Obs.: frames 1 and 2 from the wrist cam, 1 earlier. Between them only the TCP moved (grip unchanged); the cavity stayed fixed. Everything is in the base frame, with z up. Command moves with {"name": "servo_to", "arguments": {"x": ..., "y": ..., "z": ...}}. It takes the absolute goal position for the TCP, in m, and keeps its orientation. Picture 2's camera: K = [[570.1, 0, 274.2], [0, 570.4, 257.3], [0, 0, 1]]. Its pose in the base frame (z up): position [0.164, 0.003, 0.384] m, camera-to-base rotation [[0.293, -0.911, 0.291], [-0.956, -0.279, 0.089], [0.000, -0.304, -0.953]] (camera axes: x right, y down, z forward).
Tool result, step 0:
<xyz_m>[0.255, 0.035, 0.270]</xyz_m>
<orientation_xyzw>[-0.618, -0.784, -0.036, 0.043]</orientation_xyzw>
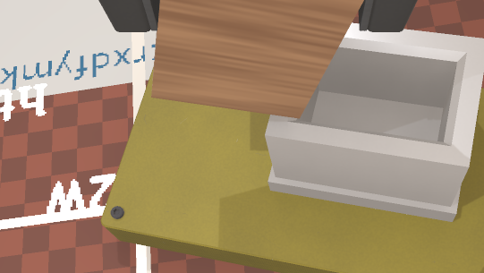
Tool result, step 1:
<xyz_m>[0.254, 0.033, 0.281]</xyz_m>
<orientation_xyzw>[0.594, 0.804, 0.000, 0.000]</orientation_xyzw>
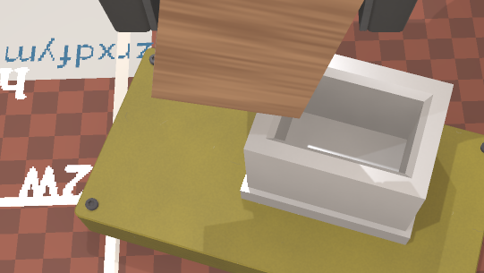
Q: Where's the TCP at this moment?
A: [0.254, 0.033, 0.281]

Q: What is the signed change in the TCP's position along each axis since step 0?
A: [-0.001, -0.002, 0.011]

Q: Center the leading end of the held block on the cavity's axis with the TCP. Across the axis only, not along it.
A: {"name": "servo_to", "arguments": {"x": 0.263, "y": -0.002, "z": 0.281}}

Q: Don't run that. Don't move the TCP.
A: {"name": "servo_to", "arguments": {"x": 0.254, "y": 0.033, "z": 0.281}}
